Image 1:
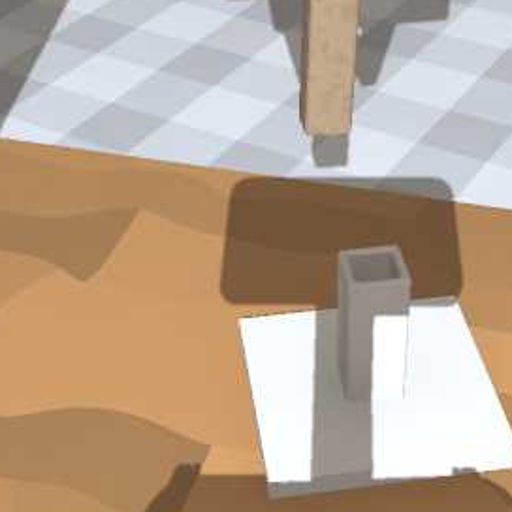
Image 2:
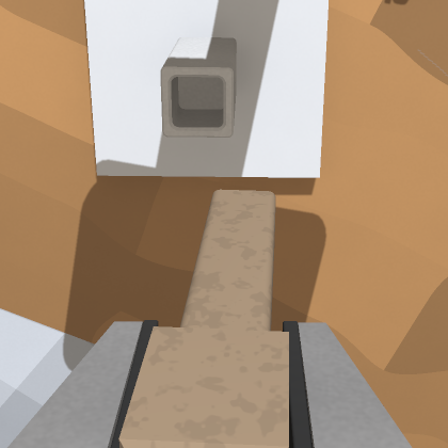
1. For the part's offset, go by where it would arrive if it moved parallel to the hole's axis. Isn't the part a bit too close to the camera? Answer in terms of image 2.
No
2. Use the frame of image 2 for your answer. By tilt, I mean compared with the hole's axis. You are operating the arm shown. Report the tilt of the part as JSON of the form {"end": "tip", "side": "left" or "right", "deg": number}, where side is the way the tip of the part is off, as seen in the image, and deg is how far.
{"end": "tip", "side": "right", "deg": 3}
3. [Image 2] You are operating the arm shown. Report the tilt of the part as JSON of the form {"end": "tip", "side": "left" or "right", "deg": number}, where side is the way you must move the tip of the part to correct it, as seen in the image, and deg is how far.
{"end": "tip", "side": "left", "deg": 3}
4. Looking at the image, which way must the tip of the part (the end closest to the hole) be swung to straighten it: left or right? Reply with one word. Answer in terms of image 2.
left
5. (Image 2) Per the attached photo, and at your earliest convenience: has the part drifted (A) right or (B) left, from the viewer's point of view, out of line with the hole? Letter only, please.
A
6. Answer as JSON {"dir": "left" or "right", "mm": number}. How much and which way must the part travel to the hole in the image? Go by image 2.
{"dir": "left", "mm": 12.1}
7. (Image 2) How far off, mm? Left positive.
-12.1 mm
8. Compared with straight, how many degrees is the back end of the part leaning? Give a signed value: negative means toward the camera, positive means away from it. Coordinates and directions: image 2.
+3°
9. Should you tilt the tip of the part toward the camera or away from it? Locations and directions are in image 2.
away
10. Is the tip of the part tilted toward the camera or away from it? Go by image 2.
toward
